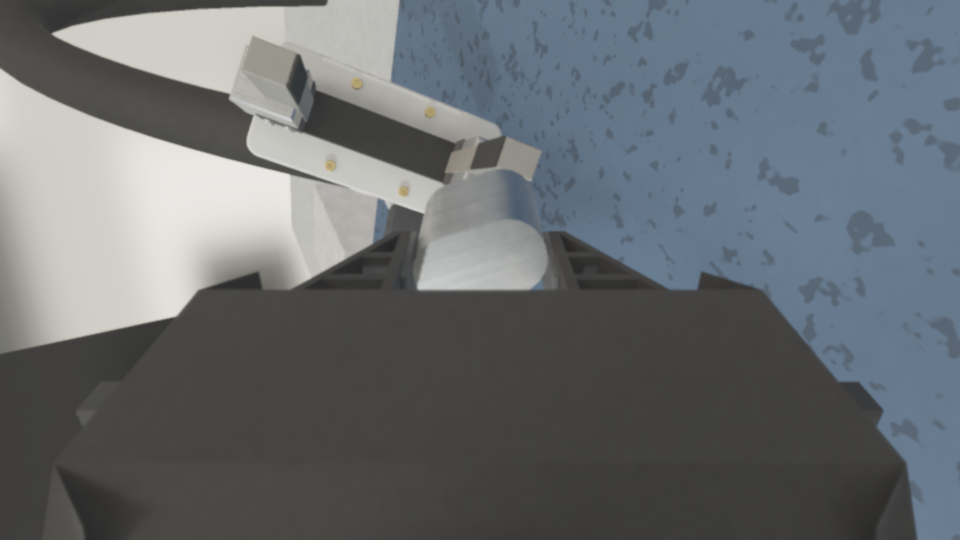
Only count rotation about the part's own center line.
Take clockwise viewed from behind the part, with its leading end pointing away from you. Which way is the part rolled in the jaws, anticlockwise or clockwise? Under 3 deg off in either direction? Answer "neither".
Anticlockwise
